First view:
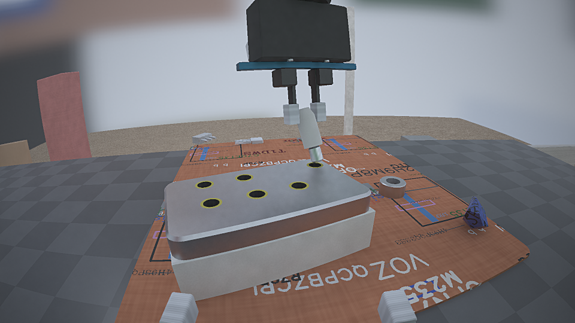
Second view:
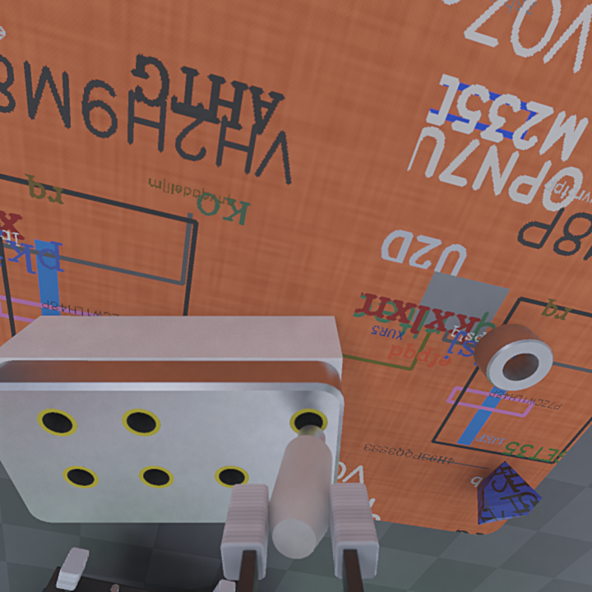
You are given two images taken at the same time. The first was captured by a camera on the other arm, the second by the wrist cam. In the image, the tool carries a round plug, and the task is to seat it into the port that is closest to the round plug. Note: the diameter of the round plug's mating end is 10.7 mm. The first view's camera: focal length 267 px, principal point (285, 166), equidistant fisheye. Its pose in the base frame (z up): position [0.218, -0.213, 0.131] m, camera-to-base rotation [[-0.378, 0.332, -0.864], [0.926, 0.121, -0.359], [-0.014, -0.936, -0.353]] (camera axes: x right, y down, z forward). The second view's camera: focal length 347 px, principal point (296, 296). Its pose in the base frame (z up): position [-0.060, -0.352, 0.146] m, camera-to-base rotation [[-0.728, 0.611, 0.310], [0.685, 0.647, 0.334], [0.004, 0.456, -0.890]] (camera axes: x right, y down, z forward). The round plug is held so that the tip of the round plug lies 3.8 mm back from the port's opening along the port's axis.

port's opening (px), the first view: (314, 165)
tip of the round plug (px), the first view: (317, 161)
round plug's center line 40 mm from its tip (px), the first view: (305, 117)
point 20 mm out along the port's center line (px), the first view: (315, 143)
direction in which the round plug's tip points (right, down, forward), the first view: [0.28, 0.96, 0.10]
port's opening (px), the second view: (308, 422)
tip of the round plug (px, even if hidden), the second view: (311, 436)
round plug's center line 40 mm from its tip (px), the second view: (298, 516)
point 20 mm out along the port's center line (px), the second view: (310, 469)
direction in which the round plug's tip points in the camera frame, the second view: [0.14, -0.13, 0.98]
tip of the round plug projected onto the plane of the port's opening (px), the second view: (311, 428)
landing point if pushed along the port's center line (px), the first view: (317, 165)

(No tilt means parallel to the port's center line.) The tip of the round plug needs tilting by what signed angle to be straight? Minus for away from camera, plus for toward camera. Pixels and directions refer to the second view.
+20°

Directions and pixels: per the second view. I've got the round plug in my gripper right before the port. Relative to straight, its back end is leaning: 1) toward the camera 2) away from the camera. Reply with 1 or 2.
1

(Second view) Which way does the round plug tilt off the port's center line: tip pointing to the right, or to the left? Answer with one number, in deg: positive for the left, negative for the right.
-7

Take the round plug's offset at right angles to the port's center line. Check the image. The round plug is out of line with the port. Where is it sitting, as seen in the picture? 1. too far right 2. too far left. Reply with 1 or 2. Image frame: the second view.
1

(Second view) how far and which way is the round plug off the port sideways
1 mm right
